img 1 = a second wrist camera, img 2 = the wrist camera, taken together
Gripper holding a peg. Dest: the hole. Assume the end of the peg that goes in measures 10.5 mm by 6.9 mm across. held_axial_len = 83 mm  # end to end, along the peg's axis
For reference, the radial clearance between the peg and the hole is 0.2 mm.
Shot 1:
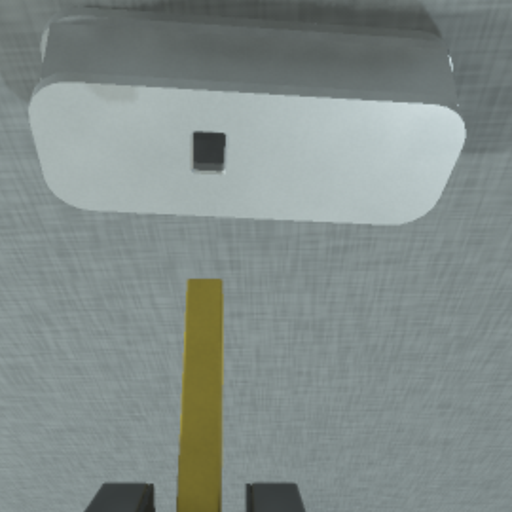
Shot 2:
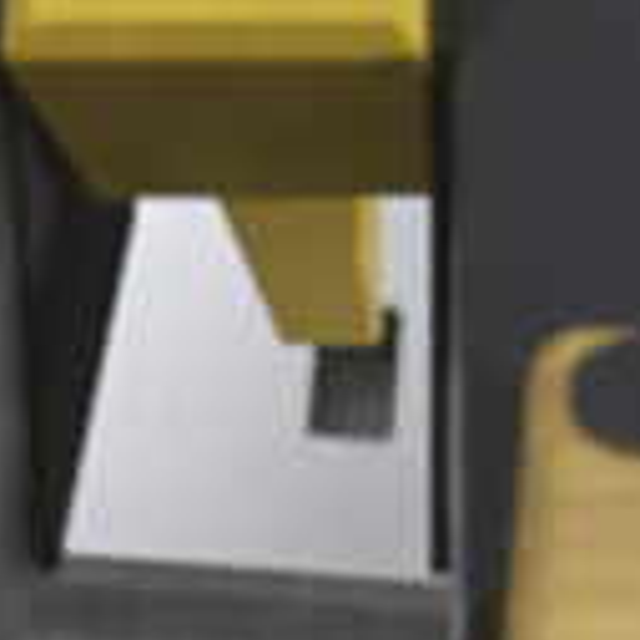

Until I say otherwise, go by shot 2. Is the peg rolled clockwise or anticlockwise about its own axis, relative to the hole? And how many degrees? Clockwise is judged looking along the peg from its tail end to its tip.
4° anticlockwise
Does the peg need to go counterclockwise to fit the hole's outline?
No
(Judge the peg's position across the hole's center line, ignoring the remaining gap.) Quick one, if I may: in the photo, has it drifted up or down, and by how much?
Down, 1 mm
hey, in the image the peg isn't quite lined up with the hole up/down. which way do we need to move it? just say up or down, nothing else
up
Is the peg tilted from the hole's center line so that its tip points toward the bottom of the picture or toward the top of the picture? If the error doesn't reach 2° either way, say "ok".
up
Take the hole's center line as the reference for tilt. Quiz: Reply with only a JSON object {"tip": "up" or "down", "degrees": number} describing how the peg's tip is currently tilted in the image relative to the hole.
{"tip": "up", "degrees": 3}
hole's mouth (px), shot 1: [209, 153]
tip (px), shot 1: [206, 293]
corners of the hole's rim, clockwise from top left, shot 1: [193, 132], [226, 134], [224, 173], [193, 171]
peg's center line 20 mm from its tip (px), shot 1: [203, 378]
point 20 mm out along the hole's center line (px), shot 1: [207, 222]
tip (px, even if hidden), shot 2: [330, 267]
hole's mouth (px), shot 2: [353, 369]
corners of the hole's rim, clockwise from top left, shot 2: [317, 300], [401, 306], [390, 439], [304, 432]
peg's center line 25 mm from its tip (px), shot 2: [310, 191]
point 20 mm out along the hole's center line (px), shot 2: [343, 316]
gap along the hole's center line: 3.9 cm
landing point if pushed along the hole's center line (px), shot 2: [352, 379]
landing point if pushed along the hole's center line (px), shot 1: [209, 150]
